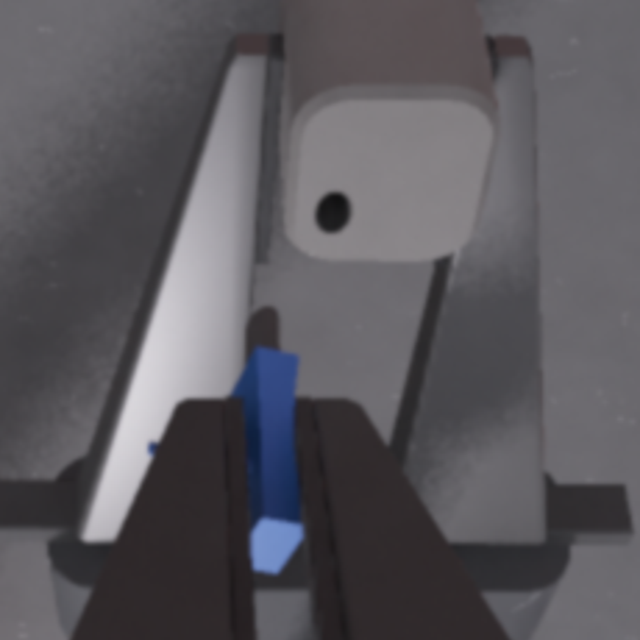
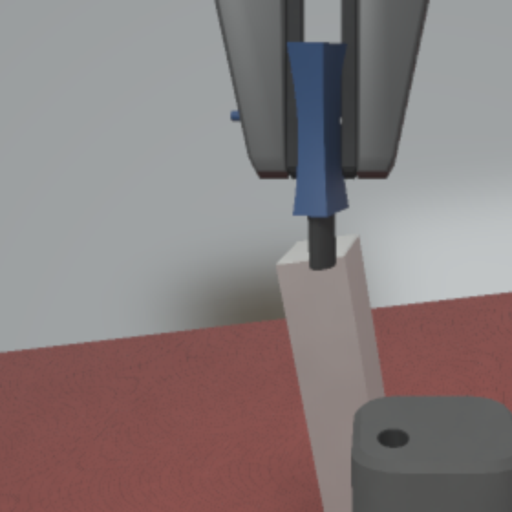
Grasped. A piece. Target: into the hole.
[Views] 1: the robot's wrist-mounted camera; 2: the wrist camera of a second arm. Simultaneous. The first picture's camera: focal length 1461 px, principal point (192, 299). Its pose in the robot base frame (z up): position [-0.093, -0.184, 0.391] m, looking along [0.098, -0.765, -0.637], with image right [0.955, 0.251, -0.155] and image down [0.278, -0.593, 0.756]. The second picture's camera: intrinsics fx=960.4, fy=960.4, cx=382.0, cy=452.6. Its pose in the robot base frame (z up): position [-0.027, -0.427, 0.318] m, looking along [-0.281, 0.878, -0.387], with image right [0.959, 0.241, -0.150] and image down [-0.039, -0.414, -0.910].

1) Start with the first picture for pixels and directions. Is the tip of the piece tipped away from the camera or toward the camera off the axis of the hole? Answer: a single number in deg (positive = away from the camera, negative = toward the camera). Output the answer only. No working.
0
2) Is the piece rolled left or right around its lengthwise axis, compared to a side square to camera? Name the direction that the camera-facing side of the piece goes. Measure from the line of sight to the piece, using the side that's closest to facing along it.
right
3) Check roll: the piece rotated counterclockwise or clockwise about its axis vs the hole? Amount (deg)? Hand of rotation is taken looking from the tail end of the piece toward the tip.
17° clockwise
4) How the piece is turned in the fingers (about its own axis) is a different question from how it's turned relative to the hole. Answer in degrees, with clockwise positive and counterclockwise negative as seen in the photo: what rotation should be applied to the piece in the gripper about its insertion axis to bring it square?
-17°
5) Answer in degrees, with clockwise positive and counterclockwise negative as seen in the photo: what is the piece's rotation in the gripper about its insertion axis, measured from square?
+17°
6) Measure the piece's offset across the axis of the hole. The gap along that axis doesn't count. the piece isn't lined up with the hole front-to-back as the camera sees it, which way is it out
forward, toward the camera
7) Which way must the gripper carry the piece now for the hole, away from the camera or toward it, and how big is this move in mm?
Away from the camera, 7.0 mm.
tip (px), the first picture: (261, 322)
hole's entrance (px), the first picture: (333, 213)
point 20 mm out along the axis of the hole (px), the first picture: (344, 340)
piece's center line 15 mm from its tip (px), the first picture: (265, 436)
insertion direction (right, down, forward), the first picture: [0.00, -0.76, 0.66]
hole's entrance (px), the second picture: (393, 437)
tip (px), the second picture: (322, 266)
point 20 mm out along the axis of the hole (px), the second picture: (394, 295)
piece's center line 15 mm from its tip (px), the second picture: (320, 150)
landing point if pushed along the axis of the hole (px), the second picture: (326, 422)
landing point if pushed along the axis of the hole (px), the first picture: (256, 176)
